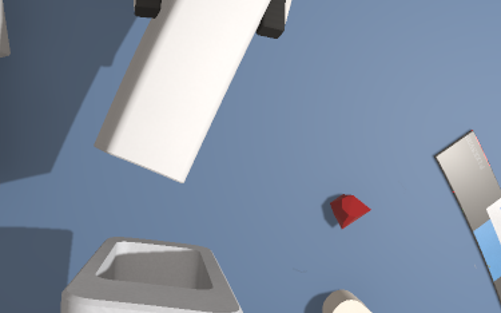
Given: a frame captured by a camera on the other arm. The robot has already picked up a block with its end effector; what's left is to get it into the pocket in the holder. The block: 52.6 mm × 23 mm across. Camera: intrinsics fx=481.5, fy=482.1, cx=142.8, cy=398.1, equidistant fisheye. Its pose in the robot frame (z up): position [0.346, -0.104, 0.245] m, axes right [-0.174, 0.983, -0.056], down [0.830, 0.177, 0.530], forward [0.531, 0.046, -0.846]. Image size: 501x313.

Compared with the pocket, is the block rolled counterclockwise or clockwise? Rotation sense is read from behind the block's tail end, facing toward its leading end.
counterclockwise
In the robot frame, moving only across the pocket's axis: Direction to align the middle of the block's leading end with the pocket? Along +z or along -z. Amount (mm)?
21.3 mm +z
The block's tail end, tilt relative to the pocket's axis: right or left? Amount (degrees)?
17.2° right
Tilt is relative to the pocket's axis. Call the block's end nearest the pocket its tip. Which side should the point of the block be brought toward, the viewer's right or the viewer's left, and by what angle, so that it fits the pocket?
The viewer's right, 17.2°
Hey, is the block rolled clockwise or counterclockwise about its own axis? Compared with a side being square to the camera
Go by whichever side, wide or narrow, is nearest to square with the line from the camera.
counterclockwise
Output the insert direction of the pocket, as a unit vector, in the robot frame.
[0.99, 0.08, 0.09]
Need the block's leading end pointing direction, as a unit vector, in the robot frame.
[0.97, -0.22, 0.08]
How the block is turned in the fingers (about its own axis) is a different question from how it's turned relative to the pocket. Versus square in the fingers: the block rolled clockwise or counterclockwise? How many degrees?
7.7° counterclockwise
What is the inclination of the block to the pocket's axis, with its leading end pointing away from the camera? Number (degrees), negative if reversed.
0.5
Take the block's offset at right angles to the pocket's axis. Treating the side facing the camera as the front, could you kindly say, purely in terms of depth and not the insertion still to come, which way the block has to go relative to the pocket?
Toward the front
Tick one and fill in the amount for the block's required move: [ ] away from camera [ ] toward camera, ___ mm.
Toward camera, 21.8 mm
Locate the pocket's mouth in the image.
(156, 260)
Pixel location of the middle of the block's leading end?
(132, 162)
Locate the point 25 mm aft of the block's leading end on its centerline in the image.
(163, 91)
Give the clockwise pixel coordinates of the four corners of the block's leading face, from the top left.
(93, 146), (150, 168), (183, 184), (105, 152)
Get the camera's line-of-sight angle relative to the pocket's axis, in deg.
79.2
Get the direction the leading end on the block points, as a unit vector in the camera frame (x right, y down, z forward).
[-0.39, 0.81, 0.43]
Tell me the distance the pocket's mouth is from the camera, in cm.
13.5 cm
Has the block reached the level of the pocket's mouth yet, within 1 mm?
no
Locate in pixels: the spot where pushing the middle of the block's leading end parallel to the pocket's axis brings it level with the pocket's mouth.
(124, 244)
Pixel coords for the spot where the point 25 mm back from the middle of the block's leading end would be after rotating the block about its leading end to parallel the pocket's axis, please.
(140, 85)
